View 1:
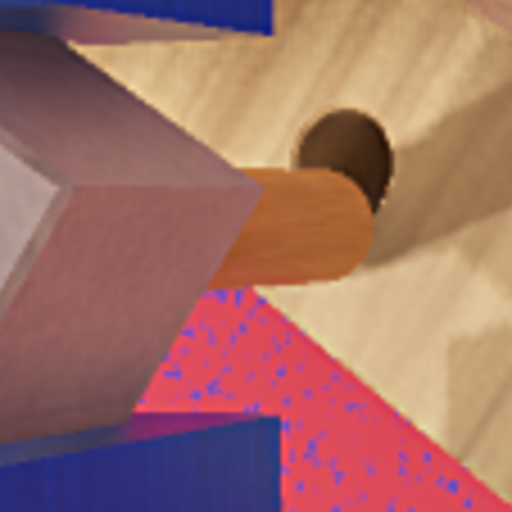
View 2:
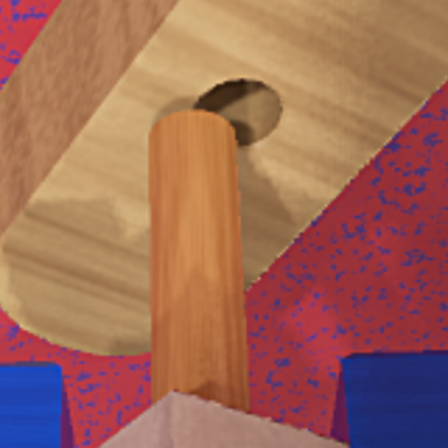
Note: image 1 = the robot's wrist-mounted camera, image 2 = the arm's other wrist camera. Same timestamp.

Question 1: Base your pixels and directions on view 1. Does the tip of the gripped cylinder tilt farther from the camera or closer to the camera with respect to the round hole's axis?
farther
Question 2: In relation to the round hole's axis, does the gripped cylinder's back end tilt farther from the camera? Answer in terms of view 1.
no
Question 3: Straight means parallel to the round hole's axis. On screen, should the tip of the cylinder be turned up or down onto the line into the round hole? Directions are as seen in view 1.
down
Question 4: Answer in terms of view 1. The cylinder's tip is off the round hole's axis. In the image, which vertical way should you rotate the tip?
Down
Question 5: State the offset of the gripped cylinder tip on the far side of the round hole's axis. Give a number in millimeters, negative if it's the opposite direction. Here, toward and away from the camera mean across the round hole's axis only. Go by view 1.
-0.6
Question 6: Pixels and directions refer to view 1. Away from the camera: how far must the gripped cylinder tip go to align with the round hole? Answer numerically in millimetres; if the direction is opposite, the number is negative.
0.6
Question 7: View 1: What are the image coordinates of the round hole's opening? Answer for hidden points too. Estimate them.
(340, 165)
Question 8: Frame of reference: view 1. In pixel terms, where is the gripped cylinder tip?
(321, 226)
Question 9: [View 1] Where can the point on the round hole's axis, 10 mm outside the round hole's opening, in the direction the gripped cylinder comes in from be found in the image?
(251, 151)
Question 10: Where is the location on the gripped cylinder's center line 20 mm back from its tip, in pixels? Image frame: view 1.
(171, 229)
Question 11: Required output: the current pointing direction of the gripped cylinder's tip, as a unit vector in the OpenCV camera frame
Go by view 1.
[0.38, -0.01, 0.93]
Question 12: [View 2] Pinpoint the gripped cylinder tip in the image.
(192, 138)
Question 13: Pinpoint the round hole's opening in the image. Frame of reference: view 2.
(238, 116)
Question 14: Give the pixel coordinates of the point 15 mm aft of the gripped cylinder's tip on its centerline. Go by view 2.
(197, 291)
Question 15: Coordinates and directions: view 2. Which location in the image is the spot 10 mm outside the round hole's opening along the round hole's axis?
(253, 200)
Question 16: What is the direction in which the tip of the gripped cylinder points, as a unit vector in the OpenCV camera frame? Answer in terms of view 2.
[-0.02, -0.84, 0.54]
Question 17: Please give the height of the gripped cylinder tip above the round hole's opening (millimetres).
2.2
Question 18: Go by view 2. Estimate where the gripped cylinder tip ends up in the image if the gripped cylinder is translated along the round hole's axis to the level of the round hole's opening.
(189, 120)
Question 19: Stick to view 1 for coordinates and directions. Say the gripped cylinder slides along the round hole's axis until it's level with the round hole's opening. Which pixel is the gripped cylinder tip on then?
(340, 228)
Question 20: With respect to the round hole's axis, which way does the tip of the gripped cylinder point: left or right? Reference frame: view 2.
right
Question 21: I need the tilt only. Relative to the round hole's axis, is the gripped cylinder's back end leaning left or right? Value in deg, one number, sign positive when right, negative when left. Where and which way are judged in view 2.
-5
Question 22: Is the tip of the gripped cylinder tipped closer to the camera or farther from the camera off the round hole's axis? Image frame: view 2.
closer
